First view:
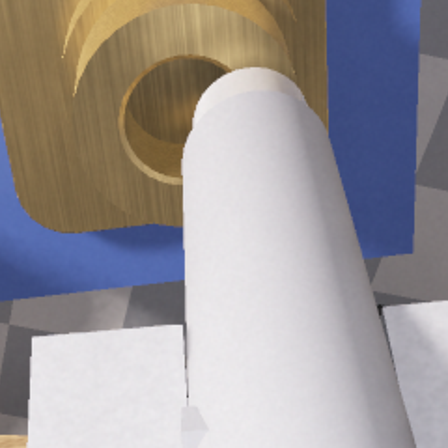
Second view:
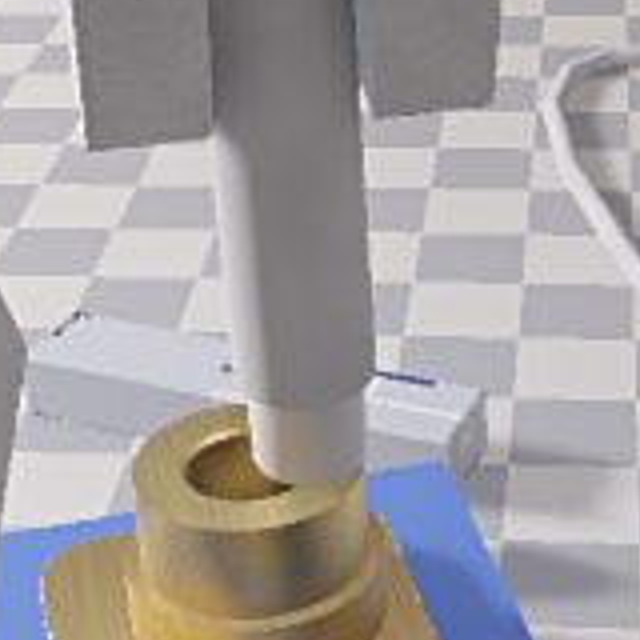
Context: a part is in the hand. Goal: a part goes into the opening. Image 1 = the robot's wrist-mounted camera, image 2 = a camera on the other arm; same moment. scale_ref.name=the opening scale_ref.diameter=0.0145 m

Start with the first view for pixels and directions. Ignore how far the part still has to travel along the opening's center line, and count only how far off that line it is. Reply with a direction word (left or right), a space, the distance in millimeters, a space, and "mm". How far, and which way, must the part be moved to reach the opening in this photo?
left 7.3 mm

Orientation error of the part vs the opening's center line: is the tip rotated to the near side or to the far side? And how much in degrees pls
Near side, 1°

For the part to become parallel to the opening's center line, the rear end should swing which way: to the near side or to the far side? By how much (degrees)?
Near side, 1°

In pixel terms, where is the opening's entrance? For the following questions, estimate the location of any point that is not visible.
(185, 122)

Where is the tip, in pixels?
(250, 122)

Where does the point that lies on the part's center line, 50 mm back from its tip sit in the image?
(286, 364)

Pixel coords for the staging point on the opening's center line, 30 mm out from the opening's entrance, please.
(195, 241)

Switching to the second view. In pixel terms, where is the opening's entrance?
(248, 462)

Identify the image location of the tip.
(312, 454)

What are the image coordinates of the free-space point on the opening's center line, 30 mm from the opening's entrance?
(228, 227)

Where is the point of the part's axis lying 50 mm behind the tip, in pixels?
(277, 45)

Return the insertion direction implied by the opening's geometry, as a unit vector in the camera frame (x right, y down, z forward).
[0.03, 0.86, 0.51]

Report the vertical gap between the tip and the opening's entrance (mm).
0.3 mm

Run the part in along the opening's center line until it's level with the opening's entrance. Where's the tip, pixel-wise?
(312, 456)

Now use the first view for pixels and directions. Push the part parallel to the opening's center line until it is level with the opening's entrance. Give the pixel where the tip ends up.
(249, 121)

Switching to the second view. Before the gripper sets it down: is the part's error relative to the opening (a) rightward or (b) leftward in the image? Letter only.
a

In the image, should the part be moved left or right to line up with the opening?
Left
